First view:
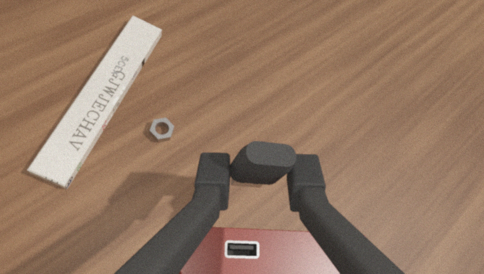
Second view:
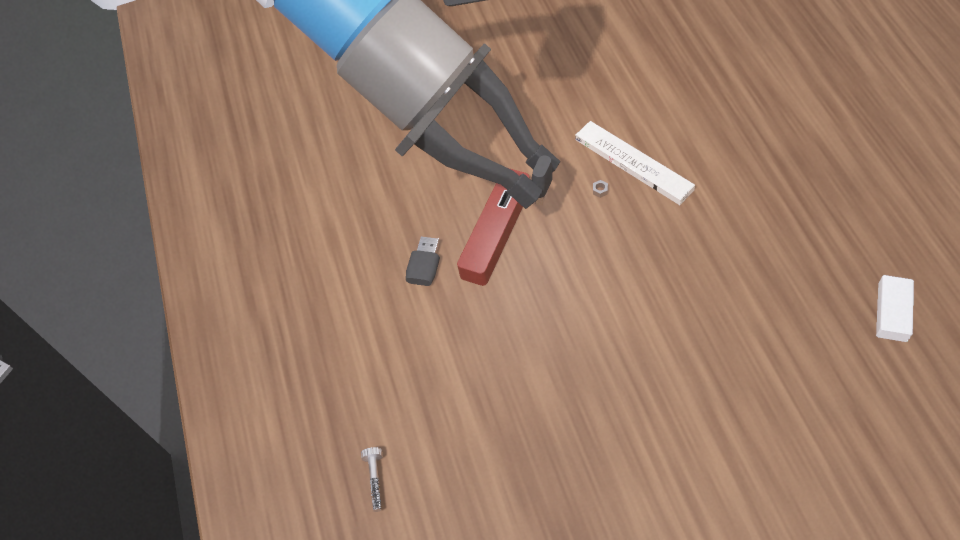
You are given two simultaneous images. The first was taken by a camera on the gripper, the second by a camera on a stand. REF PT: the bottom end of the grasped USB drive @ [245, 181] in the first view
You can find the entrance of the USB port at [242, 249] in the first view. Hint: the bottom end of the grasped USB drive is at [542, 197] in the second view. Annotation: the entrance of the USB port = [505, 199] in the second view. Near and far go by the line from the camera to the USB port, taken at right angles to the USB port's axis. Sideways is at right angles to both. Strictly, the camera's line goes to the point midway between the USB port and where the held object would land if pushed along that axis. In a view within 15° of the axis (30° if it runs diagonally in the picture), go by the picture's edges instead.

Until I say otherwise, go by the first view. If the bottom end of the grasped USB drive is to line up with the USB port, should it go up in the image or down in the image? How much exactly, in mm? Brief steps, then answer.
Tip at [245, 181], USB port at [242, 249]
Gap along the axis ≈ 10.4 mm
Pushed straight in, it lands at [239, 186]
Its miss has a component of 55.6 px up in the image
Scale that way ≈ 2.48 px/mm
Offset = 55.6 / 2.48 = 22.4 mm
Final answer: down, 22.4 mm
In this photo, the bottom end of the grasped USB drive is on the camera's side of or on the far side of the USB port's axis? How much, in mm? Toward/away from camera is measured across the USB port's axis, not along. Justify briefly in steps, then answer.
The first view: tip at [245, 181], USB port at [242, 249]
The second view: tip at [542, 197], USB port at [505, 199]
Let g be the gap along the axis, d the offset away from the first view's camera, and s the offset downward in the first view
s ≈ -22.4 mm
In the first view it looks 7.1 mm out along the axis: 0.25 g + 0.92 d + 0.29 s = 7.1
In the second view it looks -2.2 mm out along the axis: 0.59 g - 0.81 d - 0.05 s = -2.2
Solving: g = 10.7 mm, d = 11.9 mm
Final answer: far side, 11.9 mm
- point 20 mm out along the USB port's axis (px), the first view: [256, 246]
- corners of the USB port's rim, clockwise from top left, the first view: [227, 242], [257, 243], [257, 256], [226, 255]
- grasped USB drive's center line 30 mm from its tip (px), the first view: [269, 156]
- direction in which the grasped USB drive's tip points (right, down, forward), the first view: [-0.24, 0.38, 0.89]
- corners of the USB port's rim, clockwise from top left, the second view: [505, 190], [512, 192], [505, 207], [498, 205]
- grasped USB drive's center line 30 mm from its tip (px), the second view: [541, 168]
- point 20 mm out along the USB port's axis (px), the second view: [502, 180]
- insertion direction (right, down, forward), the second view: [0.10, 0.53, 0.84]
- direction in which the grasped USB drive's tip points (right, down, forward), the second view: [0.06, 0.52, 0.85]
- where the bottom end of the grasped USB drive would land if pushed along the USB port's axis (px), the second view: [543, 207]
